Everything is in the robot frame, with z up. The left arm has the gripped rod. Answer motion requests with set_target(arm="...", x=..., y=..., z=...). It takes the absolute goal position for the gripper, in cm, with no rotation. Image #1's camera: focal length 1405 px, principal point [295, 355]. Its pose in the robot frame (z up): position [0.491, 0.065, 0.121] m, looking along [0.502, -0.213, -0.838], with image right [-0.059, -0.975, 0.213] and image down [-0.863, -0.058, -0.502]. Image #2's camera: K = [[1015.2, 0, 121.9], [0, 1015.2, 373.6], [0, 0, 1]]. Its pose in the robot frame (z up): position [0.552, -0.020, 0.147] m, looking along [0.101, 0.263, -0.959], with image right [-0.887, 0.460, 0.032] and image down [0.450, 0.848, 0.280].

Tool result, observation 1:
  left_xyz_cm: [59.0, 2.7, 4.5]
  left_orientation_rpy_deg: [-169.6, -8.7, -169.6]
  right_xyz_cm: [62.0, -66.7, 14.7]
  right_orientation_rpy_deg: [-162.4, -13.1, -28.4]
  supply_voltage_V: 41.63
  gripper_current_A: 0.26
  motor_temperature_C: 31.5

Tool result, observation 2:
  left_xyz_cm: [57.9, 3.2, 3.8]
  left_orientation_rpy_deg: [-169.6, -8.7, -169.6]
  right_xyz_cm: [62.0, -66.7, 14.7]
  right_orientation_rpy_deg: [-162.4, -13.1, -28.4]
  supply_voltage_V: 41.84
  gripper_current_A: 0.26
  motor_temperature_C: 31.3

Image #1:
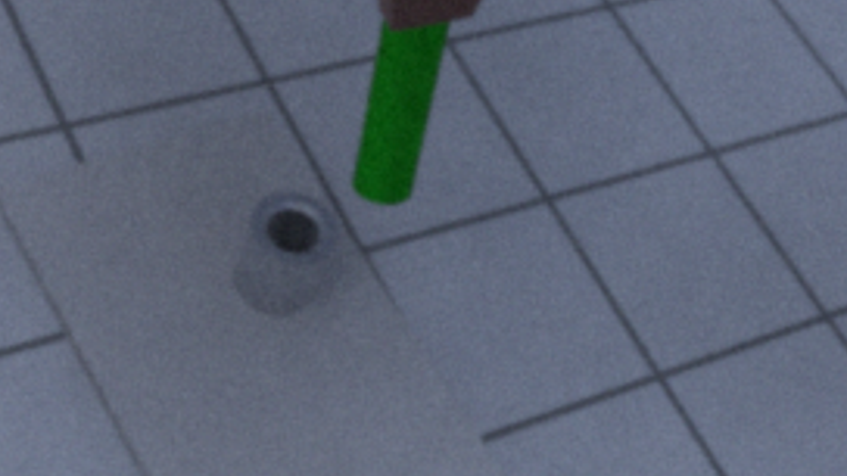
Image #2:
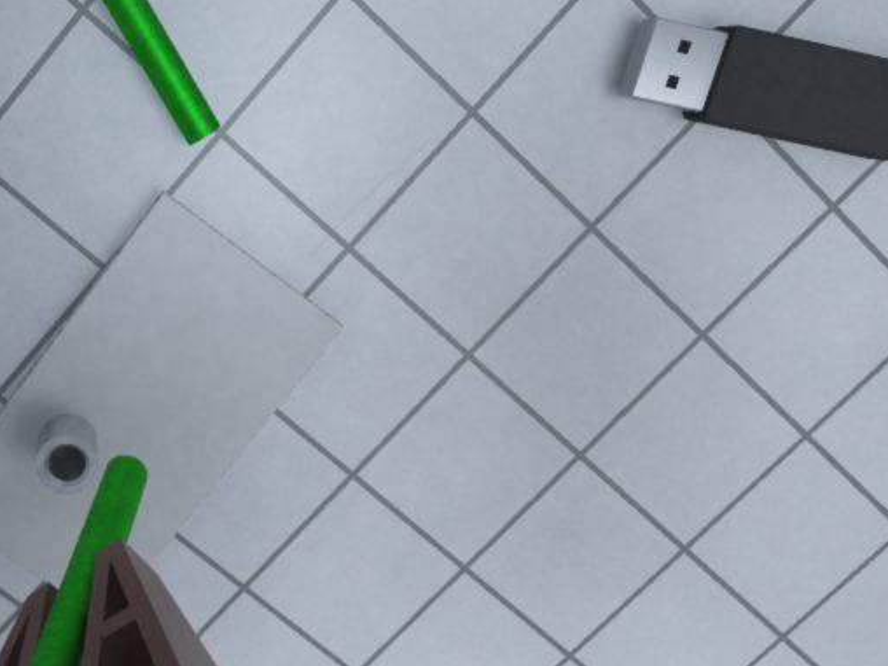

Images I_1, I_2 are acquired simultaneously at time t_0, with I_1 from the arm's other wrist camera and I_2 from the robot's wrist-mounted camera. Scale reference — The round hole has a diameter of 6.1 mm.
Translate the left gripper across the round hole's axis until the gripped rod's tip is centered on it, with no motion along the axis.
set_target(arm="left", x=59.0, y=3.5, z=3.8)

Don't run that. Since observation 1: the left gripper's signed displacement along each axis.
[-1.1, 0.5, -0.7]

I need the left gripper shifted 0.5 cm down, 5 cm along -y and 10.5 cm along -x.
set_target(arm="left", x=47.4, y=-1.8, z=3.3)
